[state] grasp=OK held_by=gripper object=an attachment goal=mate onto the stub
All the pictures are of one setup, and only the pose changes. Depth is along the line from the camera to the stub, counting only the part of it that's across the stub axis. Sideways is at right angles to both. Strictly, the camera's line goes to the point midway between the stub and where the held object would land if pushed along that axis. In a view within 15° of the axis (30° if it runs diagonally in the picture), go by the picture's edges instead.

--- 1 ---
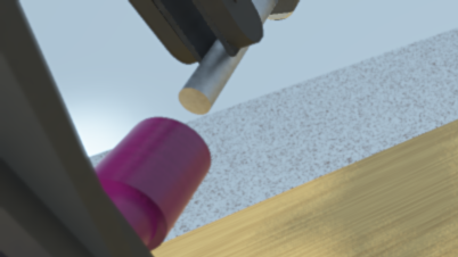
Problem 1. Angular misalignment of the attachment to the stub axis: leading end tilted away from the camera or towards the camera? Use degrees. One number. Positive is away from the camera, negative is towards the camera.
10
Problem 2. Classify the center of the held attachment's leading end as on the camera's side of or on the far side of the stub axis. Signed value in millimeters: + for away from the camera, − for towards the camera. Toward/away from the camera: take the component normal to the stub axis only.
1.4
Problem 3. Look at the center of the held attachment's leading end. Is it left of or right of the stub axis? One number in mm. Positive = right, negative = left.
1.3
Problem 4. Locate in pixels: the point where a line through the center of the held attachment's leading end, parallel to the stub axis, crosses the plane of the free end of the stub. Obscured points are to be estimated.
(198, 110)

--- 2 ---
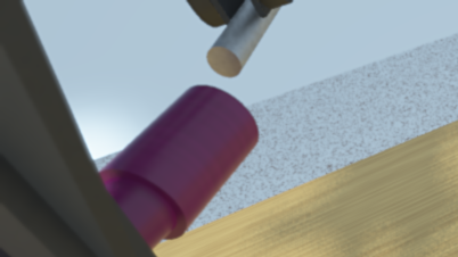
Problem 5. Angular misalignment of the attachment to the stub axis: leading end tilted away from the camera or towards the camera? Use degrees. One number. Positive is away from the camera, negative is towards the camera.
-8
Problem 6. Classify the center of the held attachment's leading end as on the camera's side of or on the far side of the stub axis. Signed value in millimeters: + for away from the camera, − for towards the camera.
2.9
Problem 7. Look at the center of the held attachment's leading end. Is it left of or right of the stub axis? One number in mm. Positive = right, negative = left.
4.1
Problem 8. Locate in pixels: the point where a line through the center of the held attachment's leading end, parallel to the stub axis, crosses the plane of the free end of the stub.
(239, 89)

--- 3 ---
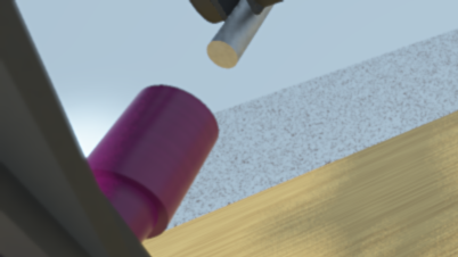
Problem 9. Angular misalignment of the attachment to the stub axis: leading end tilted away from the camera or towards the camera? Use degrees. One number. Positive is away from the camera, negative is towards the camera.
0
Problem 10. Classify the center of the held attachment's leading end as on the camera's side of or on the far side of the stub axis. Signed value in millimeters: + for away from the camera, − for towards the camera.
0.0
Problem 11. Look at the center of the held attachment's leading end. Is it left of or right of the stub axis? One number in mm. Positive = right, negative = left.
0.0
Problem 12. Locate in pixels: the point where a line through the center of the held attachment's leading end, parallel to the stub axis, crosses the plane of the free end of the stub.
(222, 54)

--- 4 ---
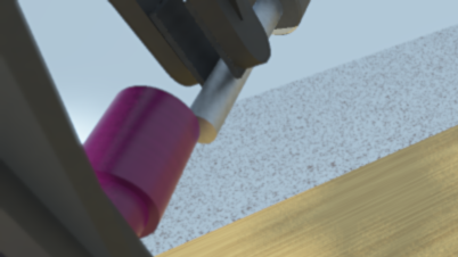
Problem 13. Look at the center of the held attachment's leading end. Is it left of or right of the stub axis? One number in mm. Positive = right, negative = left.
-5.6
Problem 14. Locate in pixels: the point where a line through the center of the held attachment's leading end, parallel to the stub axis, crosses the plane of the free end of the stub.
(158, 118)
